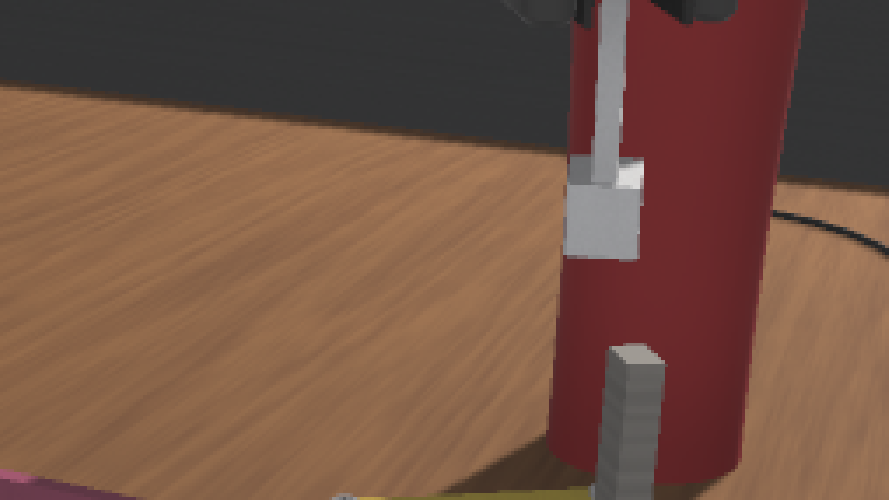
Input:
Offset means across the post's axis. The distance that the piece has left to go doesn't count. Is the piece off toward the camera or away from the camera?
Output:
away from the camera
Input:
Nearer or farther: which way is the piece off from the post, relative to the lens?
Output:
Farther
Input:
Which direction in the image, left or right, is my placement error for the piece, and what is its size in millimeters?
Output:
Left, 7.3 mm
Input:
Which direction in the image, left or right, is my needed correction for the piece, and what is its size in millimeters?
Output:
Right, 7.3 mm
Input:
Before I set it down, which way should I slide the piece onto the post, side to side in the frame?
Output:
Right
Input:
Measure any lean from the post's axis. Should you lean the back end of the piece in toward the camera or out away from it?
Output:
away
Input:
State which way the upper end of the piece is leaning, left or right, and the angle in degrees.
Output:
Left, 2 degrees
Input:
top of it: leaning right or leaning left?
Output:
left
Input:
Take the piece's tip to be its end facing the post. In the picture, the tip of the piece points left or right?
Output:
right
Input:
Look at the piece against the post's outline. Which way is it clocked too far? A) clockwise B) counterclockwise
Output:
A
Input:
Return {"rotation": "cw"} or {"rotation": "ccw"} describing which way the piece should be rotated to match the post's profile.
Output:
{"rotation": "ccw"}
